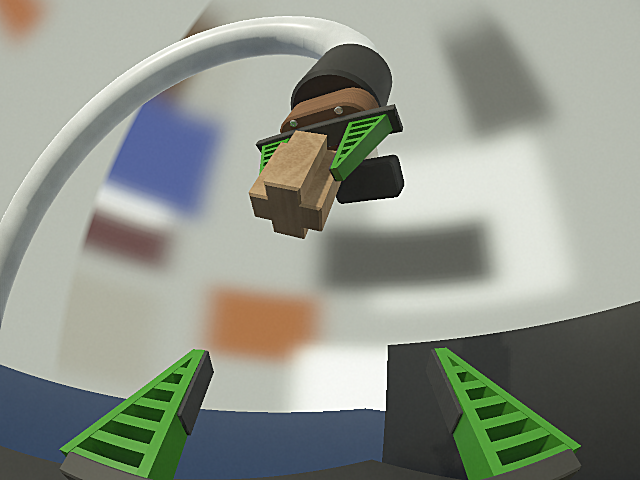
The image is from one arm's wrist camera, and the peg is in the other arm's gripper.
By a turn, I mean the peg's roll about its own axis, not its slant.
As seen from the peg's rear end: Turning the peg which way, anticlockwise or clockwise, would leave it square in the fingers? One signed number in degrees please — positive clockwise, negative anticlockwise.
26

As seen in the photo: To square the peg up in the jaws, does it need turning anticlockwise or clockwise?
Anticlockwise

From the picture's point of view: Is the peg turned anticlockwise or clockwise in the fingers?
Clockwise

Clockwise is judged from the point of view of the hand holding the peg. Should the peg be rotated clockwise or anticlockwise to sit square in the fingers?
Clockwise
